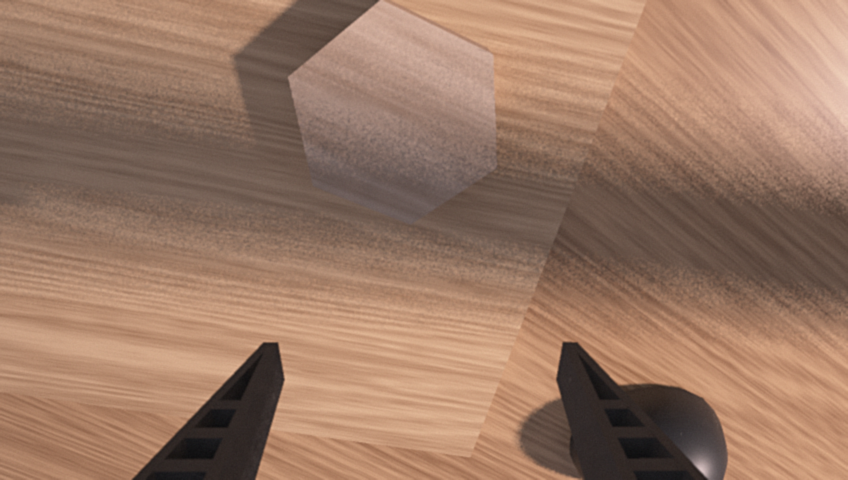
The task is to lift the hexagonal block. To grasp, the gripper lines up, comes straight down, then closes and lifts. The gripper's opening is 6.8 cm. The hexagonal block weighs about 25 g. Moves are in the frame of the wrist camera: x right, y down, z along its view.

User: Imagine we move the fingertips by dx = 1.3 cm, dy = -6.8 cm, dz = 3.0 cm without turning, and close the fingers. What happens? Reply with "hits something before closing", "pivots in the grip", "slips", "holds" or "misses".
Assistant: hits something before closing

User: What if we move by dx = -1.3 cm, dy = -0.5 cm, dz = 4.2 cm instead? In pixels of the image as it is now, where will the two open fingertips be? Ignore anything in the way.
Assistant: (278, 315) and (484, 315)

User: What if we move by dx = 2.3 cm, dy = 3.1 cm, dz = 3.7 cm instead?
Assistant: (388, 429) and (600, 429)

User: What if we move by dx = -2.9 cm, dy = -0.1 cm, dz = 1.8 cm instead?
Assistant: (197, 342) and (438, 342)

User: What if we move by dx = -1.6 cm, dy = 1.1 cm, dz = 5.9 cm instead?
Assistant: (283, 350) and (469, 350)
